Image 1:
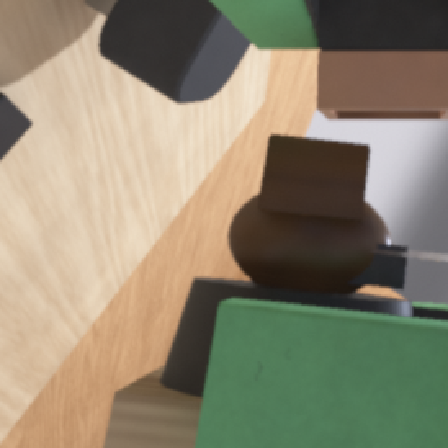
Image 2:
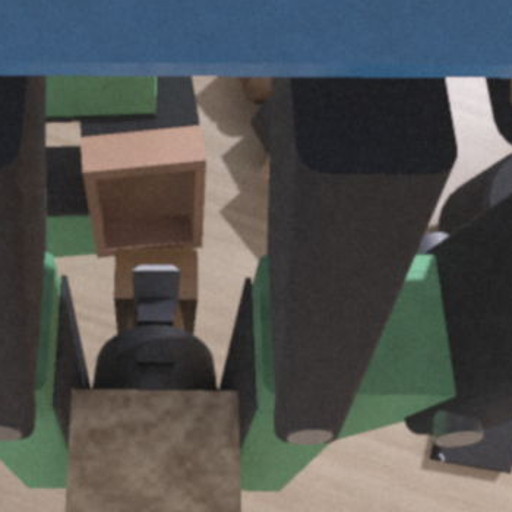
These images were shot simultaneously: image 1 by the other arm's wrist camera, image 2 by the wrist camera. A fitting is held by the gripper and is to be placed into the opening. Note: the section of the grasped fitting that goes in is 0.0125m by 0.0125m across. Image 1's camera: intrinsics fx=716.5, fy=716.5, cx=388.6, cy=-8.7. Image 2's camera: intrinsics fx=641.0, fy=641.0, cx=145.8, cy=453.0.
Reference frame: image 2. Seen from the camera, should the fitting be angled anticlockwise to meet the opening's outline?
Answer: Yes
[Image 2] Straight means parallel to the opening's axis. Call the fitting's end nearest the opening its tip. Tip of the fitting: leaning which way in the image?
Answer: Right
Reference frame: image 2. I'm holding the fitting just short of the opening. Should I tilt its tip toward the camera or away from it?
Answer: Away from the camera.
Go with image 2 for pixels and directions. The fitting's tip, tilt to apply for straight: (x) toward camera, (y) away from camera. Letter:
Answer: y
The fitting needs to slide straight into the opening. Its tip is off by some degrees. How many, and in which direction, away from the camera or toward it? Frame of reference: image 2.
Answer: 6 degrees, toward the camera.
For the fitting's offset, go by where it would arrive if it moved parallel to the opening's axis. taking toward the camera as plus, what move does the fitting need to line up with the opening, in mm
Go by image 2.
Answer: +9 mm
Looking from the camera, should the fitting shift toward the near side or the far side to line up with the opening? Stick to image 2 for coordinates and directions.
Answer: Near side
